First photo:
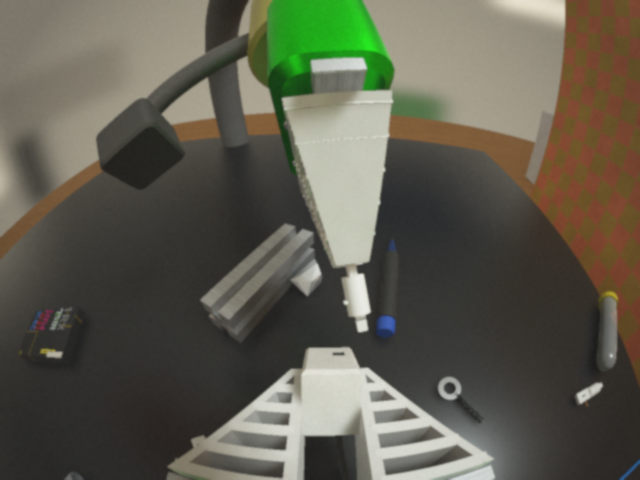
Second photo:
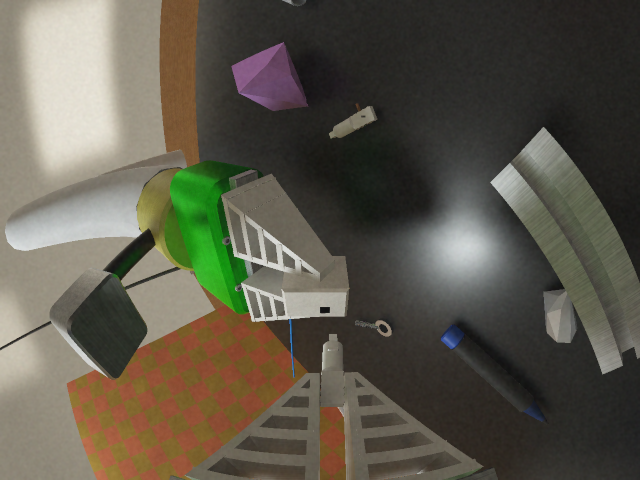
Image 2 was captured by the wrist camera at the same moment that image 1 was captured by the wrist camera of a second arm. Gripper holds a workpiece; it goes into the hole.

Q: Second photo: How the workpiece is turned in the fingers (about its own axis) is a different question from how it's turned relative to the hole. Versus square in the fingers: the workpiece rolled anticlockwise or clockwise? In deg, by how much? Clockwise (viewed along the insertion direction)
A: Hard to tell from this view: probably between 21 degrees clockwise and 8 degrees anticlockwise. A closer look or another angle would help.

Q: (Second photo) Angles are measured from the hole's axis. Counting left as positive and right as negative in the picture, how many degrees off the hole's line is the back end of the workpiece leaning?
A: 2°

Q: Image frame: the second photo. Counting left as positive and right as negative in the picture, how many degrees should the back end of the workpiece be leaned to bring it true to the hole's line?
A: -2°

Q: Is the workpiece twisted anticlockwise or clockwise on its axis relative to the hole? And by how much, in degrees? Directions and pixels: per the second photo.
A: Unclear from this view: probably between 19 degrees clockwise and 10 degrees anticlockwise. A closer look or another angle would help.

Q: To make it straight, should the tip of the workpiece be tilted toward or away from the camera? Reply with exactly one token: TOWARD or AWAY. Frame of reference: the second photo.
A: TOWARD

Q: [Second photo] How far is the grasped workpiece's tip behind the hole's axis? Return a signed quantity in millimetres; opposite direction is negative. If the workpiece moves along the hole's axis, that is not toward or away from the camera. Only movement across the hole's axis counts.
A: +9.9

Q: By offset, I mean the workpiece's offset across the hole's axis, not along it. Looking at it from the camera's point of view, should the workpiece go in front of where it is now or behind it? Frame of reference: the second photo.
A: front
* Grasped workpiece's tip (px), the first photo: (362, 330)
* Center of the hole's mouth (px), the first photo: (338, 353)
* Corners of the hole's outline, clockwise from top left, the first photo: (332, 352), (343, 352), (344, 355), (333, 355)
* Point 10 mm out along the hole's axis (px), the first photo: (338, 328)
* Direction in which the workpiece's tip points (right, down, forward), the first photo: [0.19, 0.98, -0.11]
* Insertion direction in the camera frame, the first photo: [0.00, 0.99, -0.15]
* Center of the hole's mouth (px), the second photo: (325, 310)
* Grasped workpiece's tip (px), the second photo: (333, 336)
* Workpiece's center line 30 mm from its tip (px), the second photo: (332, 388)
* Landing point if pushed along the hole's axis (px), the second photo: (332, 322)
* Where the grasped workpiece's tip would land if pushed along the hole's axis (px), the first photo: (362, 350)

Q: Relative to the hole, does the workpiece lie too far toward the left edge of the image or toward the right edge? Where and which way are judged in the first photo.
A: It lies too far toward the right edge.

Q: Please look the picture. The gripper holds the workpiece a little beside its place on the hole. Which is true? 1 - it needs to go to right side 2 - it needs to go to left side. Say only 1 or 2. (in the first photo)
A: 2
